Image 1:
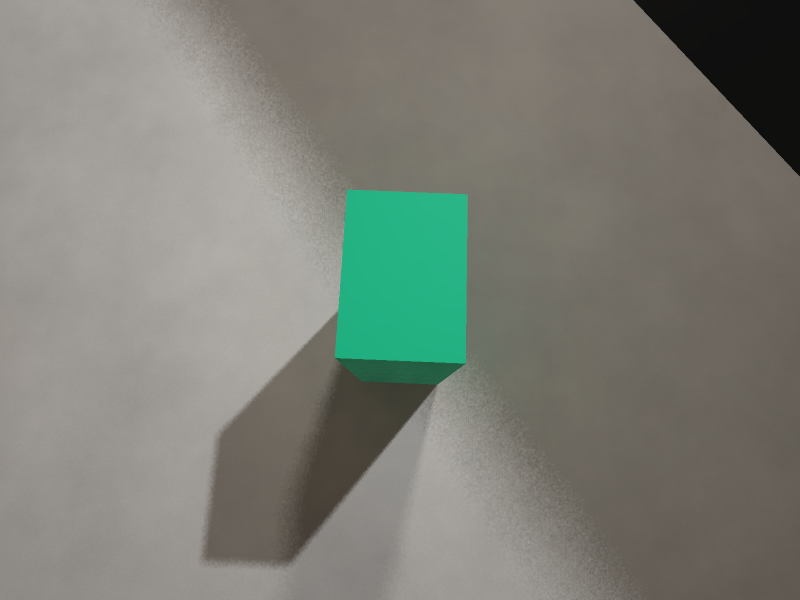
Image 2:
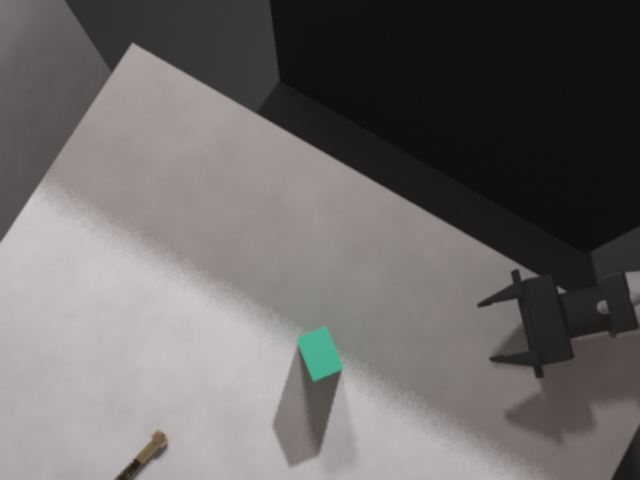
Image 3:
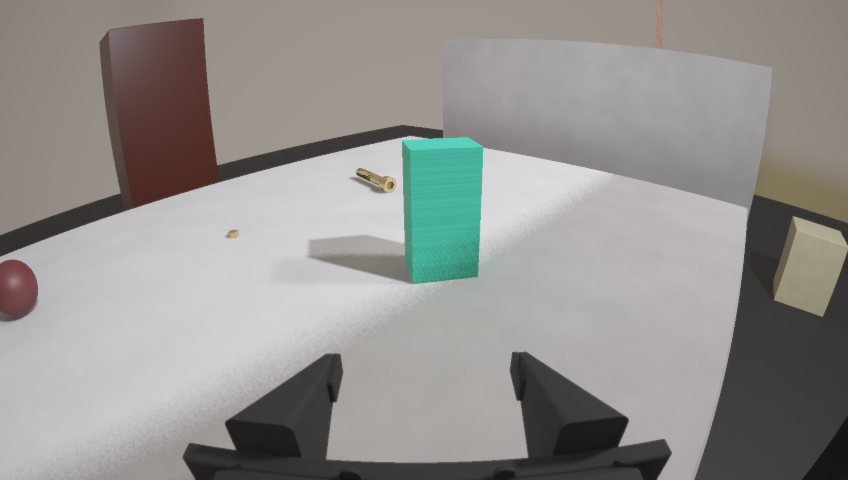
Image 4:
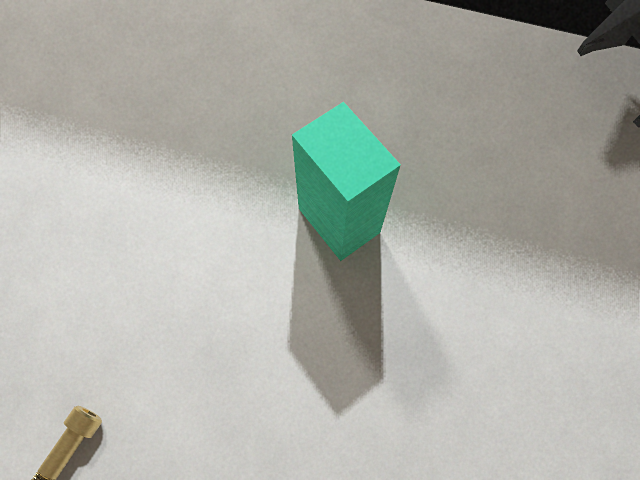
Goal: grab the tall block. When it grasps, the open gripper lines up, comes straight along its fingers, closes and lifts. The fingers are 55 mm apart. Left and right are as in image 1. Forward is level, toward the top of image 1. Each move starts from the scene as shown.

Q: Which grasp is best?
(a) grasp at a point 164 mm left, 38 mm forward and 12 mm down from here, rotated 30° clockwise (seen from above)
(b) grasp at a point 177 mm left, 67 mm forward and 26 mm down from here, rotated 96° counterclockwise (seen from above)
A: (b)

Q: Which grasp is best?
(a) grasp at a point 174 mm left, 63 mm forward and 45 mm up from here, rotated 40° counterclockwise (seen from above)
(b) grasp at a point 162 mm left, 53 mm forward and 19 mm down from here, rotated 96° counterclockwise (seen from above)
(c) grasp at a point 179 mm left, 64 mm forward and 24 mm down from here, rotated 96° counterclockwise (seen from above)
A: (c)

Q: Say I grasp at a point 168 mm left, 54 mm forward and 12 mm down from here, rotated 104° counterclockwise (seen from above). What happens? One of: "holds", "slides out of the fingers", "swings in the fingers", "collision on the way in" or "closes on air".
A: holds

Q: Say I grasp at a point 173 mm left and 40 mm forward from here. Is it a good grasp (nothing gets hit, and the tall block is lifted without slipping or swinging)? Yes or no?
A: No

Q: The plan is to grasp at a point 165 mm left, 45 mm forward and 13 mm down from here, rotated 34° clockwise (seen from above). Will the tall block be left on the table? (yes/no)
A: yes

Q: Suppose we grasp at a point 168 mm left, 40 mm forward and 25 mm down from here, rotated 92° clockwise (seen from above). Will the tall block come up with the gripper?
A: Yes.
